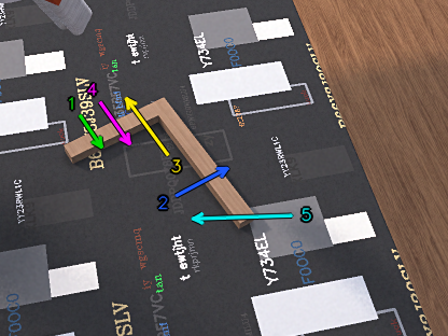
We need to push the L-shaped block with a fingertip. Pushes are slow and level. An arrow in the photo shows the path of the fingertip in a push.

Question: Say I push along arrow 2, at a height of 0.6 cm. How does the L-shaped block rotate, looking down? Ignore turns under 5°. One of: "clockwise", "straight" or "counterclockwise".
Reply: counterclockwise
